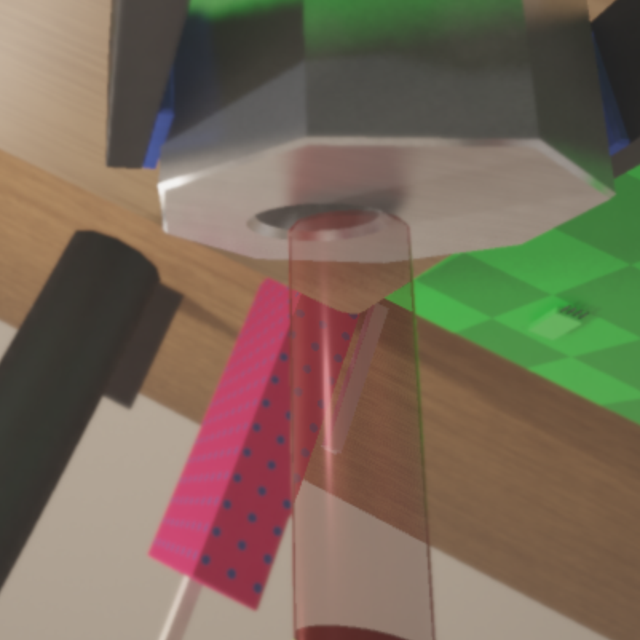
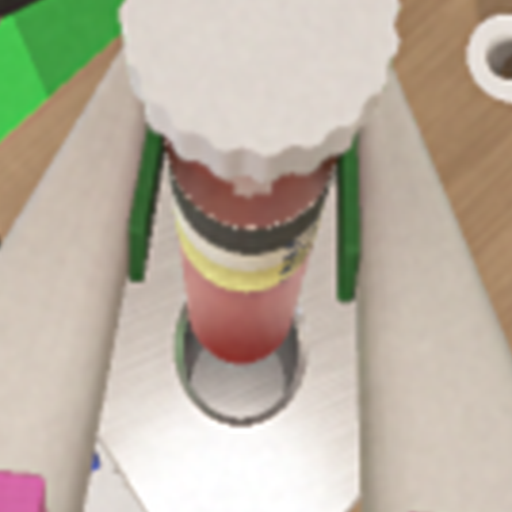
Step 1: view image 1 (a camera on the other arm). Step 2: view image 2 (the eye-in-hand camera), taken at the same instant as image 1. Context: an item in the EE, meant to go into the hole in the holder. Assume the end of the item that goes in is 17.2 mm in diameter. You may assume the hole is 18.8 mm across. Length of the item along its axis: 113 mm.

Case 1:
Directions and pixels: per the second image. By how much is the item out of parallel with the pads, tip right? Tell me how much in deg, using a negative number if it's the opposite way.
0
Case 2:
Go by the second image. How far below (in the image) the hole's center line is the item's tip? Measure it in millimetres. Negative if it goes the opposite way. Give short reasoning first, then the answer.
Tip at (241, 302), hole at (241, 343)
Gap along the axis ≈ 1.3 mm
Pushed straight in, it lands at (241, 303)
Its miss has a component of 40.2 px up in the image
Scale that way ≈ 7.29 px/mm
Offset = 40.2 / 7.29 = 5.5 mm
Final answer: -5.5
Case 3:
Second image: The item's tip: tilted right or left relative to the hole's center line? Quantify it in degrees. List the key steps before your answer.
Tip at (241, 302)
50 mm back along its center line: (246, 221)
If it were straight, that would be at (246, 221)
The difference has a component of 0.0 px right
At about 8.04 px/mm, that's 0.0 / 8.04 = 0.0 mm
Its rear end leans asin(0.0 / 50) = 0° that way
Final answer: 0°
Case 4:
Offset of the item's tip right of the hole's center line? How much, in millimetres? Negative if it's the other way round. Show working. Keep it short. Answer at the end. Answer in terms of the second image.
Tip at (241, 302), hole at (241, 343)
Gap along the axis ≈ 1.3 mm
Pushed straight in, it lands at (241, 303)
Its miss has a component of 0.4 px left
Scale that way ≈ 6.21 px/mm
Offset = 0.4 / 6.21 = 0.1 mm
Final answer: -0.1
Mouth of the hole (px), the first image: (316, 223)
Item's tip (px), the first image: (347, 225)
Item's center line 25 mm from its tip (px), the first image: (353, 396)
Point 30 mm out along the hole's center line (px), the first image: (321, 422)
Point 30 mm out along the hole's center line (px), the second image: (244, 306)
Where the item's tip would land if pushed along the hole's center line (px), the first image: (347, 217)
